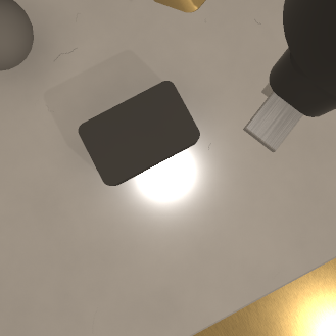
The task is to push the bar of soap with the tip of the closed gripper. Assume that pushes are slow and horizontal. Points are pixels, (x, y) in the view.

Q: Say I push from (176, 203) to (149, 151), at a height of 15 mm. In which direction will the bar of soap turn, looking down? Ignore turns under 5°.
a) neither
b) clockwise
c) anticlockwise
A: a
